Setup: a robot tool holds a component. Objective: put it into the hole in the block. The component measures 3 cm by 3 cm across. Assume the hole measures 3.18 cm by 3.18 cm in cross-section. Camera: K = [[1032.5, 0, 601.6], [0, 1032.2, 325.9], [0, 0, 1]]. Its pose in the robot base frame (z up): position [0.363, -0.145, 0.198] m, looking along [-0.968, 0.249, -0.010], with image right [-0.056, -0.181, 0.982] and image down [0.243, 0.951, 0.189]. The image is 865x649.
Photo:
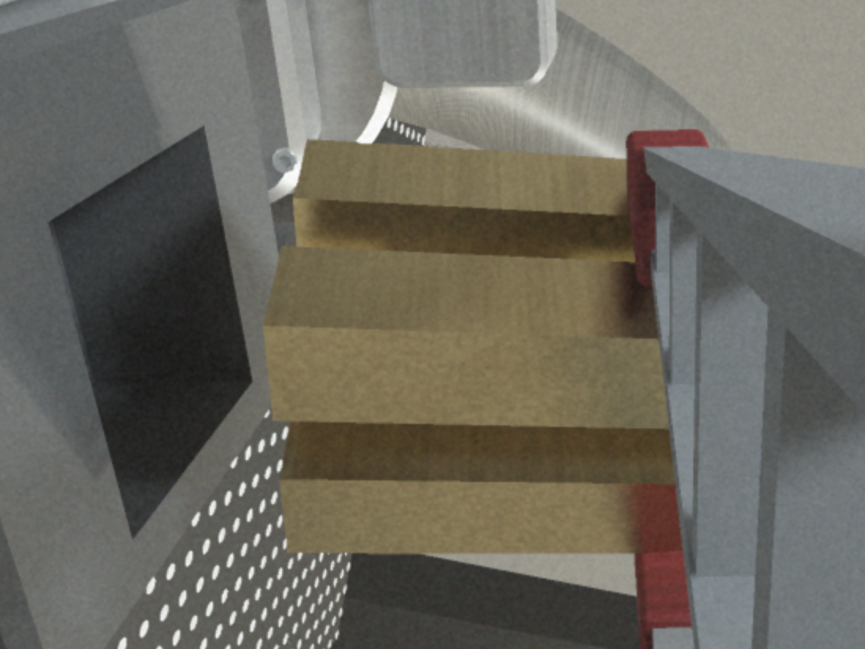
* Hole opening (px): (170, 317)
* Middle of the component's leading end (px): (297, 342)
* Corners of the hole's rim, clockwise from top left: (47, 221), (204, 125), (252, 381), (132, 540)
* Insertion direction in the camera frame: [-1.00, 0.00, 0.06]
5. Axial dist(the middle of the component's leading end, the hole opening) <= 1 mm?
No
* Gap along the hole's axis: 12.8 mm
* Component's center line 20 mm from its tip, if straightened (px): (491, 342)
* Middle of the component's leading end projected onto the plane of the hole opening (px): (175, 342)
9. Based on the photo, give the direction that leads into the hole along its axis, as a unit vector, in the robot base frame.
[0.00, 0.19, -0.98]
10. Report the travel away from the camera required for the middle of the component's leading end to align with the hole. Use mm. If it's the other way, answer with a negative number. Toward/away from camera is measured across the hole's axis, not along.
-1.0
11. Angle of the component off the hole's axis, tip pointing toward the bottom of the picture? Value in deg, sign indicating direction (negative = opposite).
-2
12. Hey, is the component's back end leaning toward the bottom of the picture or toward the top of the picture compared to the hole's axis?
Down
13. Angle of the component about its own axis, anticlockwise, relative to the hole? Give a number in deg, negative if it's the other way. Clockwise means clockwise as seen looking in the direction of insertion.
+15
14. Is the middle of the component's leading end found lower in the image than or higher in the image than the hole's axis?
Lower
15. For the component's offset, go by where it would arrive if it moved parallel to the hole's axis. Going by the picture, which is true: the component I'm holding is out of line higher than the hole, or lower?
lower
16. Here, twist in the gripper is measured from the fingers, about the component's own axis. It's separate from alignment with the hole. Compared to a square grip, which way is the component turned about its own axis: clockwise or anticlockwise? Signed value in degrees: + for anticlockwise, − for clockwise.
+16
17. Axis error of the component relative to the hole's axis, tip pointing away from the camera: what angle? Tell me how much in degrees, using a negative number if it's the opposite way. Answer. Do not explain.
-12
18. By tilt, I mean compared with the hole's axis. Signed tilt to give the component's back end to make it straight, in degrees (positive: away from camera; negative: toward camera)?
-12°
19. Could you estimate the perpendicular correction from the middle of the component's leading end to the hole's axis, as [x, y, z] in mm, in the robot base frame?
[0.3, -2.6, -0.5]
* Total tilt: 12°
